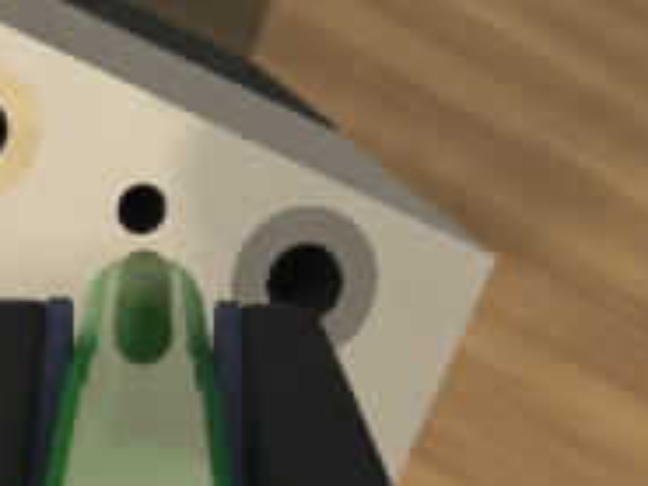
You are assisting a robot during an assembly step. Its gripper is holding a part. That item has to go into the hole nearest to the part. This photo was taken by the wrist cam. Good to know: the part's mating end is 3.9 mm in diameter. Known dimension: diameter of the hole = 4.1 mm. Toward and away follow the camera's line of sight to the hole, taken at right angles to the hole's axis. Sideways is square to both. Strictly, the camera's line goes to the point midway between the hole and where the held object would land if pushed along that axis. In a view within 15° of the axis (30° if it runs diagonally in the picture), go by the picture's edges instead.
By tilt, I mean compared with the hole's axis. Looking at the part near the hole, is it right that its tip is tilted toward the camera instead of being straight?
No
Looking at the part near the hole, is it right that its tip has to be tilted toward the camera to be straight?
Yes
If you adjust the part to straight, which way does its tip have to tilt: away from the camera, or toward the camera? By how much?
Toward the camera, 5.8 degrees
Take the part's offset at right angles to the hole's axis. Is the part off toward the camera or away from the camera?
away from the camera
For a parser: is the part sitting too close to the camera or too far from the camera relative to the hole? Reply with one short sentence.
It is too far from the camera.
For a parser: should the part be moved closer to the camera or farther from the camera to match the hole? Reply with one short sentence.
It should be moved closer to the camera.
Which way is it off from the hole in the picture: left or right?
Left
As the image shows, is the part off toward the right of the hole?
No
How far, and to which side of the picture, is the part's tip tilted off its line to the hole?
9.1° to the right
